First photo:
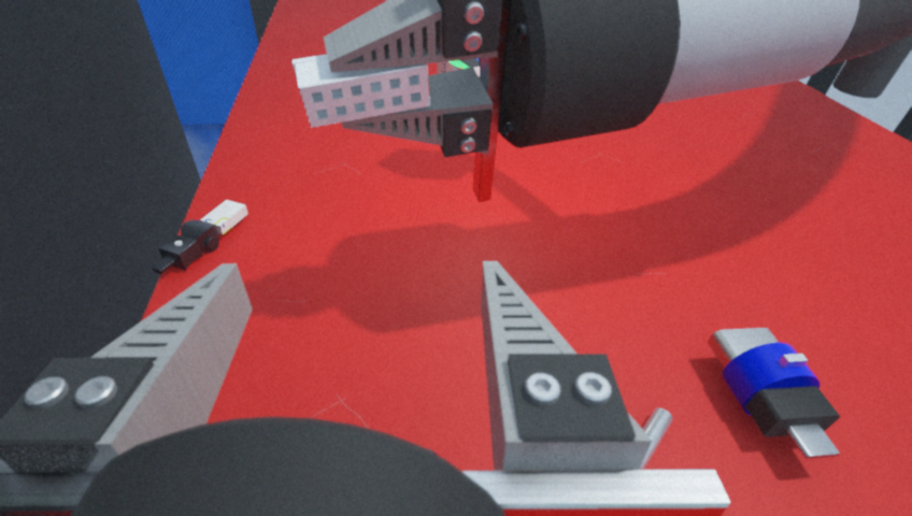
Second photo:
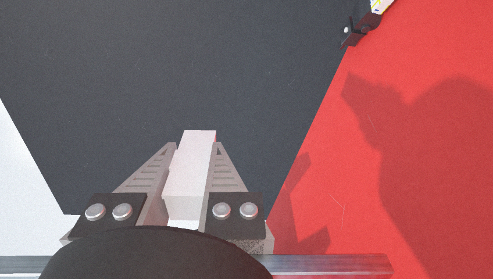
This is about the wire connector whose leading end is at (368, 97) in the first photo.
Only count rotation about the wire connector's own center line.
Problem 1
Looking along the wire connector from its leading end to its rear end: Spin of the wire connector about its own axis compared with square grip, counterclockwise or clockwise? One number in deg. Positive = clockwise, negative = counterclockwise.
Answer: -1.7

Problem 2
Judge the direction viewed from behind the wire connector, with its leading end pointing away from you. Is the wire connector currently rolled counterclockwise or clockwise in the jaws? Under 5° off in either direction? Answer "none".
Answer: none

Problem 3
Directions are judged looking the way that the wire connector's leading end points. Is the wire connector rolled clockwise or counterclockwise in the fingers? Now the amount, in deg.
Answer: 1.7° clockwise
